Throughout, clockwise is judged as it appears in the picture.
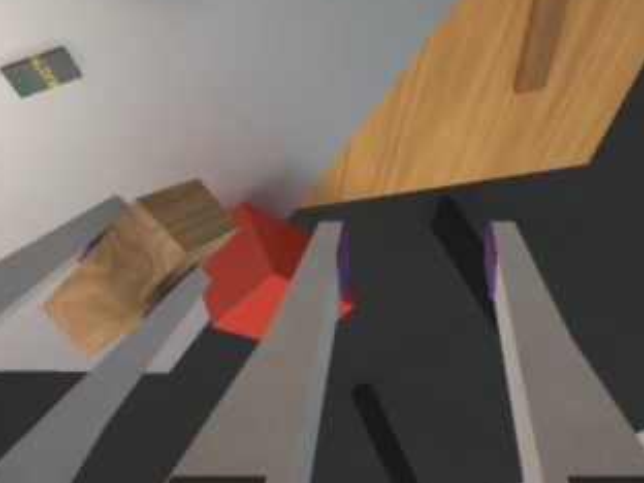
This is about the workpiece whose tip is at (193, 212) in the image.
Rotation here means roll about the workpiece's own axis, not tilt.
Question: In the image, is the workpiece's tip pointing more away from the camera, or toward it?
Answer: Toward
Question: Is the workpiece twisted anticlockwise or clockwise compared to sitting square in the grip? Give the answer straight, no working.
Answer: Clockwise
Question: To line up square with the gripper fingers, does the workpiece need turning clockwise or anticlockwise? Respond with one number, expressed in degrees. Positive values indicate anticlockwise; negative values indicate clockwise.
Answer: 9.5
